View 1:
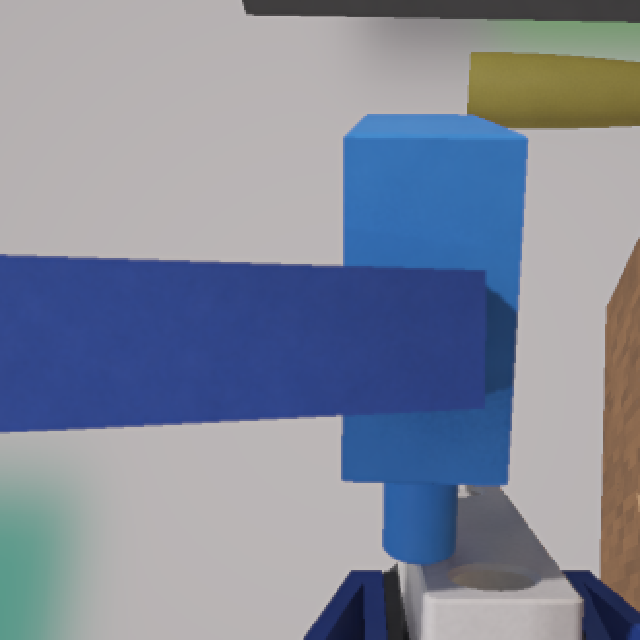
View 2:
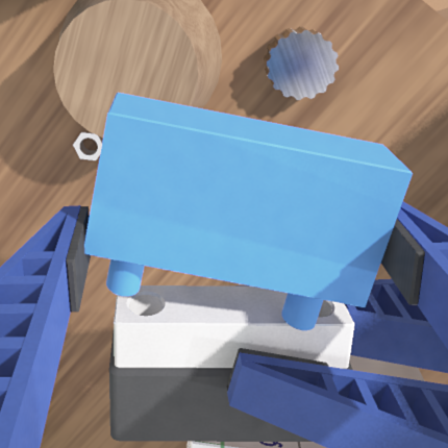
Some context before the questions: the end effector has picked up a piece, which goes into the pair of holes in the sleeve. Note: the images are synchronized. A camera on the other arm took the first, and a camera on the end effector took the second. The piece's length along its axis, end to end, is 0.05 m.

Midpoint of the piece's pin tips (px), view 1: (415, 478)
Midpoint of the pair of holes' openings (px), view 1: (469, 526)
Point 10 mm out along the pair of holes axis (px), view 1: (470, 454)
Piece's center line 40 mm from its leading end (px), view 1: (423, 197)
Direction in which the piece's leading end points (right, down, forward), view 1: [-0.01, 0.96, 0.29]
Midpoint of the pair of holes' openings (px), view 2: (230, 303)
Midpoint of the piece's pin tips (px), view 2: (210, 303)
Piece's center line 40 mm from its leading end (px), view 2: (246, 166)
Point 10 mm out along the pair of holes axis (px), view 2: (232, 272)
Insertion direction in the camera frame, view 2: [-0.01, 0.96, 0.29]
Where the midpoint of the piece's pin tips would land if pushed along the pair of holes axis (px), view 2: (209, 320)
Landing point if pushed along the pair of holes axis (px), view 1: (414, 514)
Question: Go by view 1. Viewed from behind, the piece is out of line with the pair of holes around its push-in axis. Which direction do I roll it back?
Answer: Counterclockwise
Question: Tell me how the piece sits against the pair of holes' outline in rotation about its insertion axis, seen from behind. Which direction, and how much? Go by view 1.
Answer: Clockwise, 2.5 degrees
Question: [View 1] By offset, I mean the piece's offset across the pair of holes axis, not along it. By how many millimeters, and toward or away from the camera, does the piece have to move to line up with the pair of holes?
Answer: 6 mm toward the camera.
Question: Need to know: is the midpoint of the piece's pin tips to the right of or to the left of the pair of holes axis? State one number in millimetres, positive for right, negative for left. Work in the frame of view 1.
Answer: -8
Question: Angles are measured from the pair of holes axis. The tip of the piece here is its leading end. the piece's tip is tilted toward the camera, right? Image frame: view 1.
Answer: no
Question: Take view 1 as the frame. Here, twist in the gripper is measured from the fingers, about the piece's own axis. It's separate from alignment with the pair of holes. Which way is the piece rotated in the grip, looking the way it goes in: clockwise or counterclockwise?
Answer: clockwise
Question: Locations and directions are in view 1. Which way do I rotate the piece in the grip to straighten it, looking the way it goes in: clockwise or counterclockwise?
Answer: counterclockwise
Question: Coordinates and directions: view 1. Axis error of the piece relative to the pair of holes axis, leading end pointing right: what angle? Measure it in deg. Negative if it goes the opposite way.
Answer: -1.4
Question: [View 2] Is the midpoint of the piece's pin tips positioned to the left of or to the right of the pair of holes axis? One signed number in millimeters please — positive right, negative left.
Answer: -5
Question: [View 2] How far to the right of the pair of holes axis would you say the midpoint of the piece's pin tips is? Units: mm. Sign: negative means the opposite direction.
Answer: -5
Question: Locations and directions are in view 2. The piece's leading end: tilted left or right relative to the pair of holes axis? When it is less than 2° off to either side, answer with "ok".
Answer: Left
